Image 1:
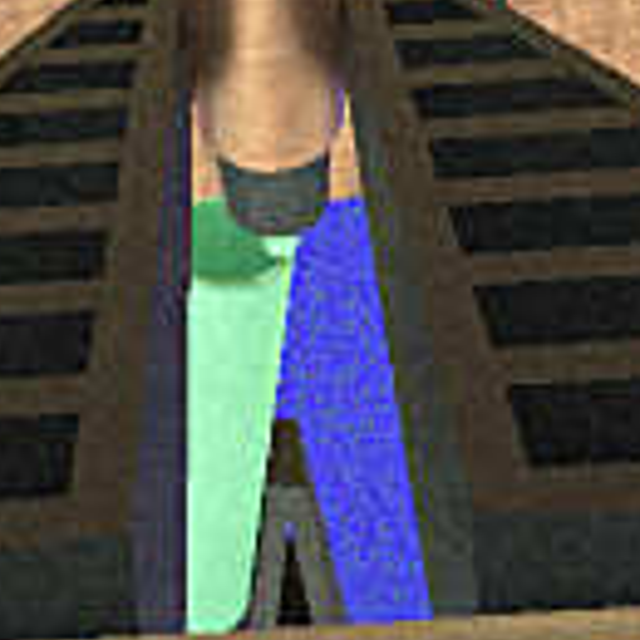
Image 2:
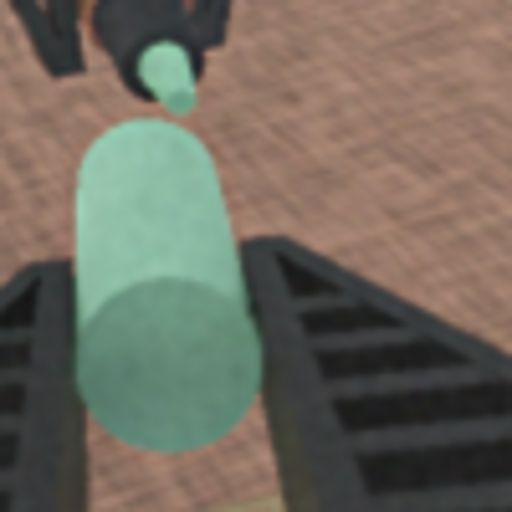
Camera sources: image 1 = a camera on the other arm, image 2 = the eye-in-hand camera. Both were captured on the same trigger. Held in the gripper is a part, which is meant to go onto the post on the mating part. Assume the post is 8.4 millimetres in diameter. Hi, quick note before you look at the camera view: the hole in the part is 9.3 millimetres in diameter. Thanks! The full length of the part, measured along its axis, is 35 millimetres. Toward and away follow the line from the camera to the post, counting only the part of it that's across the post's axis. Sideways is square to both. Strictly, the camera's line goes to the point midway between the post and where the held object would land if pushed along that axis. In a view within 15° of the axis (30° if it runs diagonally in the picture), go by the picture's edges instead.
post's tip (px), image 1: (280, 241)
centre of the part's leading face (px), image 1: (223, 240)
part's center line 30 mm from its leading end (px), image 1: (188, 541)
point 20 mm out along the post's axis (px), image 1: (290, 385)
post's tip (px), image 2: (181, 102)
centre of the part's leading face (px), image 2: (147, 185)
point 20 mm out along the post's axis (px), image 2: (253, 250)
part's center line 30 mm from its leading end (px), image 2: (165, 335)
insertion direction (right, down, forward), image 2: [-0.19, -0.45, 0.87]
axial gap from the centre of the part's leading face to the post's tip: 5.1 mm
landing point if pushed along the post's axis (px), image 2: (132, 150)
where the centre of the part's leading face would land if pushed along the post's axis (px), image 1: (219, 200)

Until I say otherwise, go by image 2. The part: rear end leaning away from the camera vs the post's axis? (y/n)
no

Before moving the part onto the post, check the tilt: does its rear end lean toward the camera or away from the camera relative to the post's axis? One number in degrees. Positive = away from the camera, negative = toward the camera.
-21

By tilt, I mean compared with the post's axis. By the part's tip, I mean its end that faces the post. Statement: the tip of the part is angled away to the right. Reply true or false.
true

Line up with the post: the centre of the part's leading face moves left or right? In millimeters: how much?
right, 5.3 mm

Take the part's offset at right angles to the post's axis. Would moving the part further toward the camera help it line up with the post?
Yes

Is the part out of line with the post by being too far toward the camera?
No

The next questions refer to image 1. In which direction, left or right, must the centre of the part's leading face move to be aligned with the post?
right

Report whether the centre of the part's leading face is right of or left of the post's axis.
left
